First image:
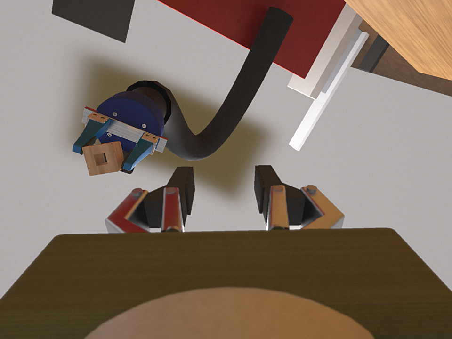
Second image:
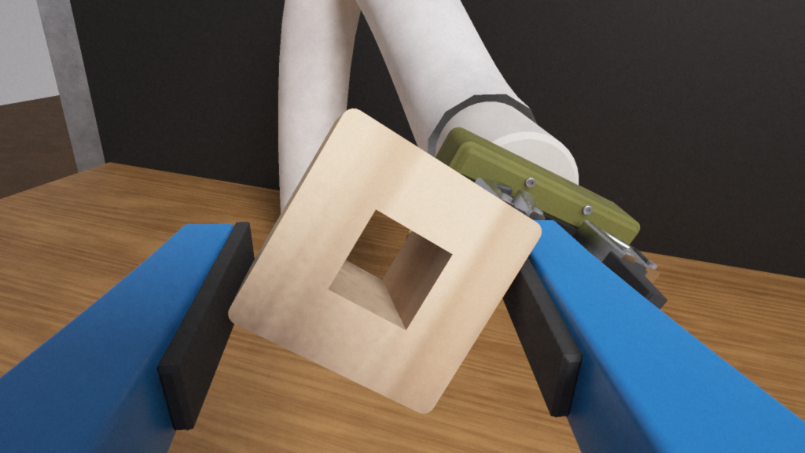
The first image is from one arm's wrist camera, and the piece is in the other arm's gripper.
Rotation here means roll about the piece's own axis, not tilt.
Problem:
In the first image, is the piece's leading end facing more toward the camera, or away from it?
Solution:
Toward
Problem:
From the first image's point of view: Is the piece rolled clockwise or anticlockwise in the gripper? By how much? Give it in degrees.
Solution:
31.7 degrees anticlockwise
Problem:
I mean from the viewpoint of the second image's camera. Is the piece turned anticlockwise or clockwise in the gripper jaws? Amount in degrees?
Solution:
31.7 degrees clockwise
